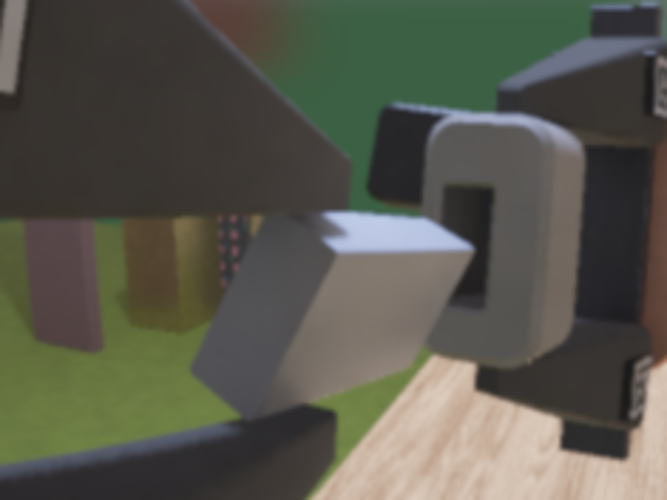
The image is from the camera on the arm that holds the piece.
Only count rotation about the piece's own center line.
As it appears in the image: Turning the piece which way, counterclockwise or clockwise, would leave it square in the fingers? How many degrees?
25° counterclockwise
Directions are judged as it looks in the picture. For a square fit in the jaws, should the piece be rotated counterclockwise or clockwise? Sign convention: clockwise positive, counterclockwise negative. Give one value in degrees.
-25
